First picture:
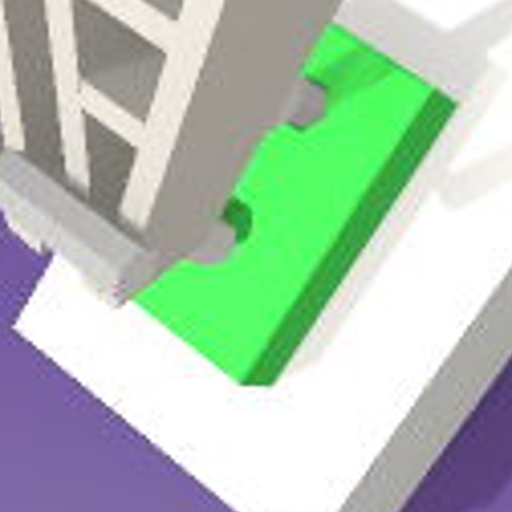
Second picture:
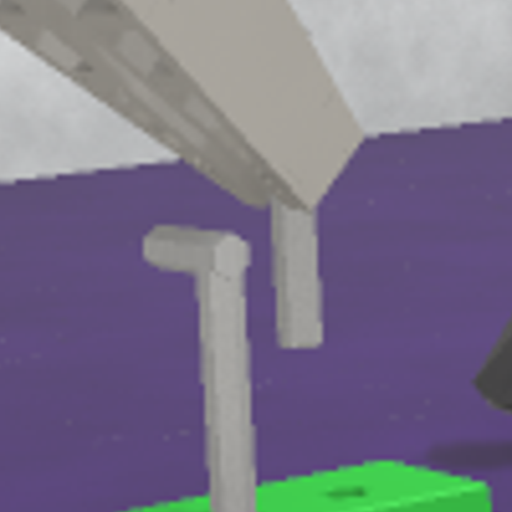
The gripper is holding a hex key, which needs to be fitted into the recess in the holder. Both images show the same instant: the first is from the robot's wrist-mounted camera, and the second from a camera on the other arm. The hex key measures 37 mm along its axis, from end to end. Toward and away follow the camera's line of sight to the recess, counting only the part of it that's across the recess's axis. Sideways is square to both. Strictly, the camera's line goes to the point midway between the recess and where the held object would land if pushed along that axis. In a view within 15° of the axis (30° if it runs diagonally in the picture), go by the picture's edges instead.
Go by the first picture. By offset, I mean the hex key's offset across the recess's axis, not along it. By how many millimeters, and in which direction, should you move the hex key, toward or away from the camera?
7.0 mm away from the camera
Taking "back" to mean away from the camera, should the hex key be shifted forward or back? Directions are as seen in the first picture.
back
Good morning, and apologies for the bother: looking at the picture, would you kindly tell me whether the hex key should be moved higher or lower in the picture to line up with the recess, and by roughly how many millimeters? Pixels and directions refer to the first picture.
Higher, by 2.3 mm
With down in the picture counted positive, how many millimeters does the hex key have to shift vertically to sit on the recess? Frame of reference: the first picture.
-2.3 mm
